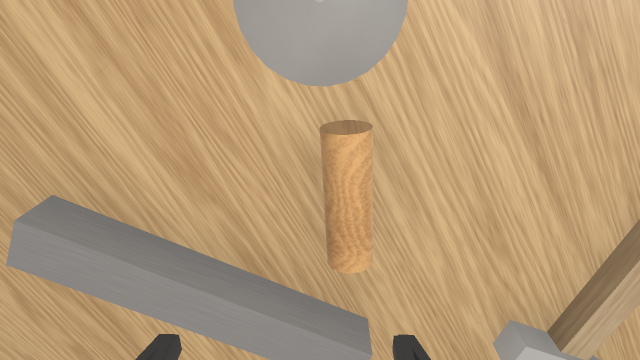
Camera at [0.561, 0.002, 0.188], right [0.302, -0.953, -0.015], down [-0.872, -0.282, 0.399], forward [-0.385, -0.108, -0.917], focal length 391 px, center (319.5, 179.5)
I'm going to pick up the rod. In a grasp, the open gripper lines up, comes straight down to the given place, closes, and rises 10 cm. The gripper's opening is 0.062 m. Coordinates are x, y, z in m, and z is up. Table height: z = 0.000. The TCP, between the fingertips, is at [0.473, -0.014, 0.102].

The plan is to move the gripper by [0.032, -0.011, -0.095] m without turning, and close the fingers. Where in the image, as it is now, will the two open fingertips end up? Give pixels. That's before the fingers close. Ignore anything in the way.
[280, 149] and [408, 149]

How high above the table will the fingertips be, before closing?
0.007 m

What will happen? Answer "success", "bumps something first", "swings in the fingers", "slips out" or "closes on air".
success
